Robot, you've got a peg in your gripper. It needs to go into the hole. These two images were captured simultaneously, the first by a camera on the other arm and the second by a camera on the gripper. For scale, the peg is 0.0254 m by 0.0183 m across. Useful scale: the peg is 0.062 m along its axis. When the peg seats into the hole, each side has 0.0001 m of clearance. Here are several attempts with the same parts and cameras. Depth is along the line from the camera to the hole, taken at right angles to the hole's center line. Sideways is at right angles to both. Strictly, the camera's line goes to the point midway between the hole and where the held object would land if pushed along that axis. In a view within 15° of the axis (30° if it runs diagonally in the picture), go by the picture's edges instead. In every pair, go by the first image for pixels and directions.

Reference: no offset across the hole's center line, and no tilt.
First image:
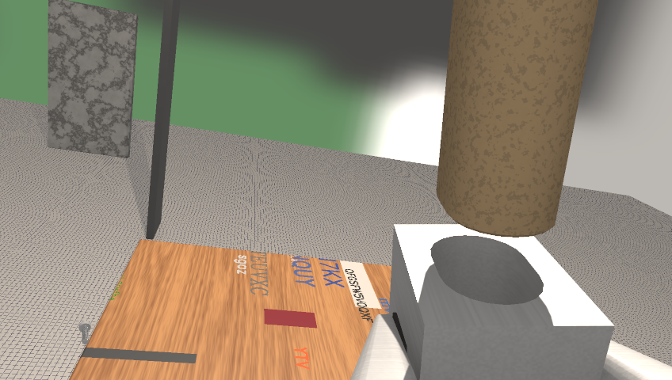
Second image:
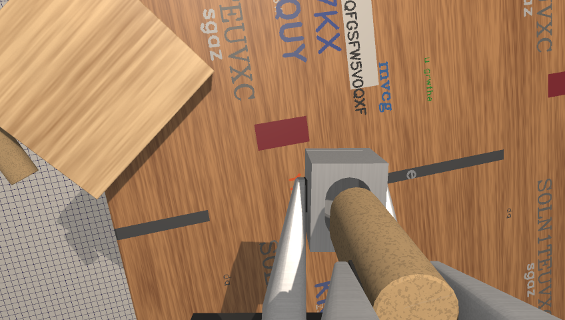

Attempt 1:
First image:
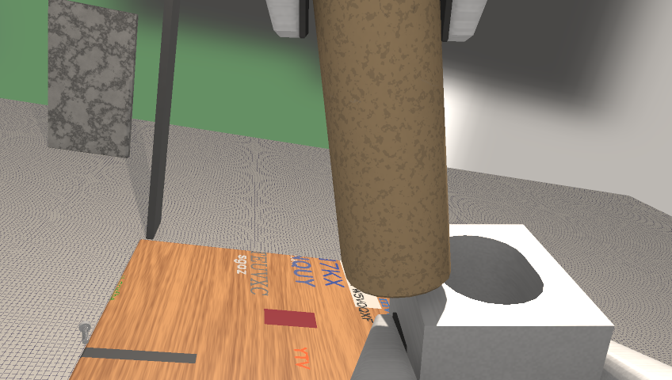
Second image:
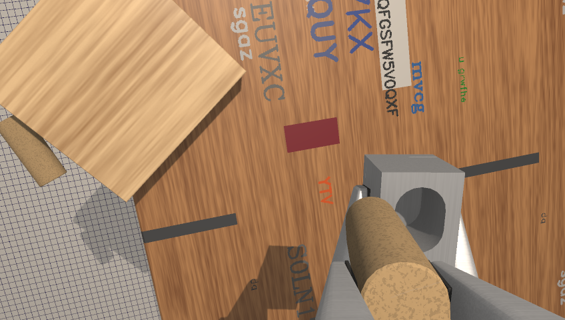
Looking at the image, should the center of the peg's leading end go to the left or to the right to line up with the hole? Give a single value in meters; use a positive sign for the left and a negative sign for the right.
-0.016
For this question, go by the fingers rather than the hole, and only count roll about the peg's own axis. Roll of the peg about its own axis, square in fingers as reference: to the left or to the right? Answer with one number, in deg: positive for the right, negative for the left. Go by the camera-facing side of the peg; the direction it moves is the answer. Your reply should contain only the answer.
5
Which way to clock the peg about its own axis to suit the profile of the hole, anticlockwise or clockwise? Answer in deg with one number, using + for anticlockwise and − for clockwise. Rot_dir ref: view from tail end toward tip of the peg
-5
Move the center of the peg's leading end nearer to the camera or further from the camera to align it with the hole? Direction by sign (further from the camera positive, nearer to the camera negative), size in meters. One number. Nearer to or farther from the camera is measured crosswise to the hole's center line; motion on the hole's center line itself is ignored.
0.008
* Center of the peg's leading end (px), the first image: [393, 265]

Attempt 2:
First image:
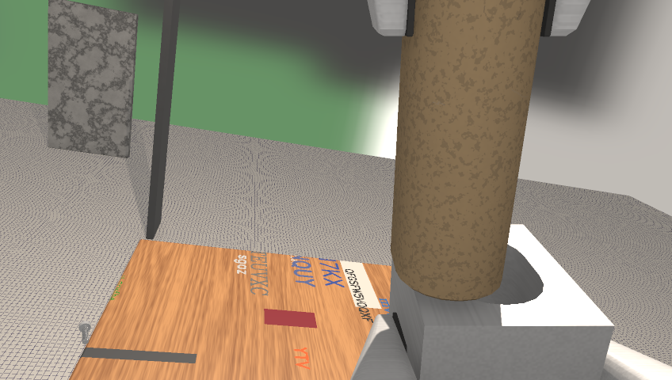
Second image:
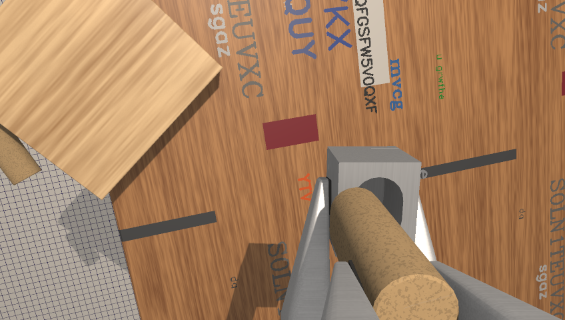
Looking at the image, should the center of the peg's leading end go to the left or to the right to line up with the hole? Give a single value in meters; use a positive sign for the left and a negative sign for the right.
-0.007
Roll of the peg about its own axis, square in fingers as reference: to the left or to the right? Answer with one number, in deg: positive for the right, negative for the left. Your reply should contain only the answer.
0
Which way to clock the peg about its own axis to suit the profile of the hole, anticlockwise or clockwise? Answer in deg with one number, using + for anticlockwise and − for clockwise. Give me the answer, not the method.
0
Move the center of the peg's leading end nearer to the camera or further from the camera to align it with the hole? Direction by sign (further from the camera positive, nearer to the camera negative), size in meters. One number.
0.005
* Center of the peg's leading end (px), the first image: [442, 263]

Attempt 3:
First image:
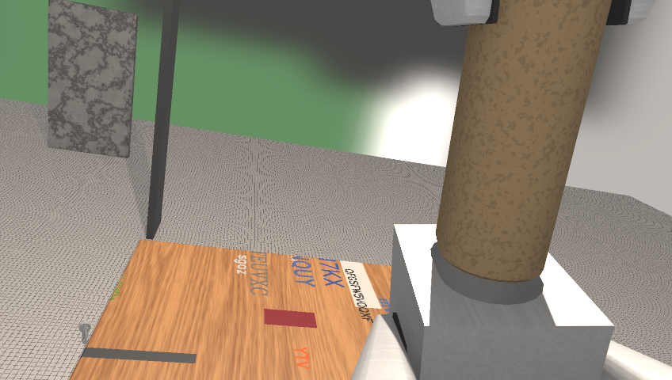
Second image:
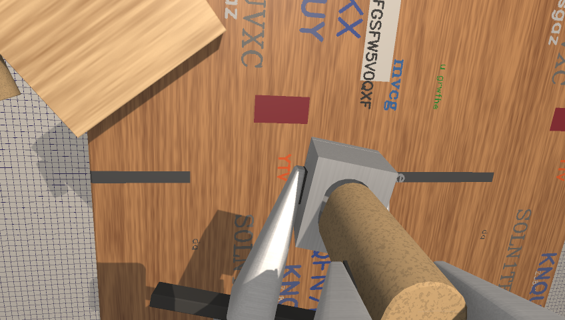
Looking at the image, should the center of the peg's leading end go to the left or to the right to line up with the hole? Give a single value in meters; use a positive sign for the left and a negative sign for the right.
0.000
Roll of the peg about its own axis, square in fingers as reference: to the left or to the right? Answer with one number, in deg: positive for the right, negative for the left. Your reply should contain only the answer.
-20
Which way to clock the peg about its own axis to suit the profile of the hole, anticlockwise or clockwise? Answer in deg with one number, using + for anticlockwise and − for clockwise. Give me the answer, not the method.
8
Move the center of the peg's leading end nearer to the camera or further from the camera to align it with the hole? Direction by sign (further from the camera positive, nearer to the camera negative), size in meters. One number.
0.000
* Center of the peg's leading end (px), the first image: [485, 249]
